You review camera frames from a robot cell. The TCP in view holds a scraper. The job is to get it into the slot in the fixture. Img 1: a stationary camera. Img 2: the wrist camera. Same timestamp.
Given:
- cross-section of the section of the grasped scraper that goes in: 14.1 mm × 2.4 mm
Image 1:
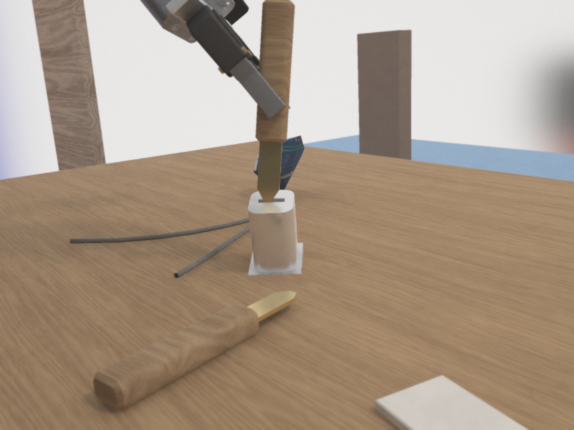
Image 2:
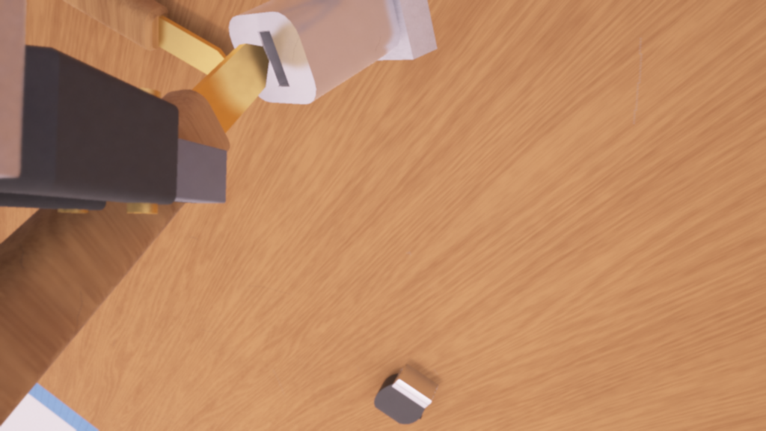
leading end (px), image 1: [267, 201]
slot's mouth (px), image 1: [271, 200]
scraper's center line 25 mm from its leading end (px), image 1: [269, 162]
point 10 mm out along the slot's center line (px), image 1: [269, 186]
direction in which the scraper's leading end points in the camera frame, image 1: [-0.06, 0.99, 0.15]
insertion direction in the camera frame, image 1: [0.06, 0.88, 0.47]
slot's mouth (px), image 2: [273, 59]
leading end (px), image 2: [264, 54]
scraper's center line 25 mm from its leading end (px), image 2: [225, 95]
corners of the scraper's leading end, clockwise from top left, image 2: [259, 46], [262, 46], [269, 61], [266, 61]
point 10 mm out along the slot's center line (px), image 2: [249, 72]
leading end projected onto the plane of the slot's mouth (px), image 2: [265, 53]
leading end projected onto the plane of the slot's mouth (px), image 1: [267, 202]
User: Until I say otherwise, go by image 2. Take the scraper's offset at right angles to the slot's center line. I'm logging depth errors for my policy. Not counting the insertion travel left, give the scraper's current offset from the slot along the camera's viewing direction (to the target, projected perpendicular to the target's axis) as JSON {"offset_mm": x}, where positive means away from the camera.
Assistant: {"offset_mm": 2.1}
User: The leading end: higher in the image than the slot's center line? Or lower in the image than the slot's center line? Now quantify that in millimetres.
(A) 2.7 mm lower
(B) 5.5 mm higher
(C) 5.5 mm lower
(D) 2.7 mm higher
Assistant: D
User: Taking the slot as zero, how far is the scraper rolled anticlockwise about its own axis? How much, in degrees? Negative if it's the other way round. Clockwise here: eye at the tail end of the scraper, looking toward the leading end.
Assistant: -2
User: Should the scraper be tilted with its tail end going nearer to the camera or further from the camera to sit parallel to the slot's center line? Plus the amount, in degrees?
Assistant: further, 18 deg
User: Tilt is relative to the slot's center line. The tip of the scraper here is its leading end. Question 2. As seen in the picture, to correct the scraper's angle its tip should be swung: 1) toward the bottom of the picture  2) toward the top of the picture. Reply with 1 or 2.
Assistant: 1
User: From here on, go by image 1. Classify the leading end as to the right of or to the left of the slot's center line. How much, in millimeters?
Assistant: left, 2.3 mm
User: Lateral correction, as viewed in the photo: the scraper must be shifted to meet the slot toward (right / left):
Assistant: Right
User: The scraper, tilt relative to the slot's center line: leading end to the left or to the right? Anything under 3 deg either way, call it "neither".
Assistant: left
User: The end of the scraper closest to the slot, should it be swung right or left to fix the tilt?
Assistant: It should be swung right.
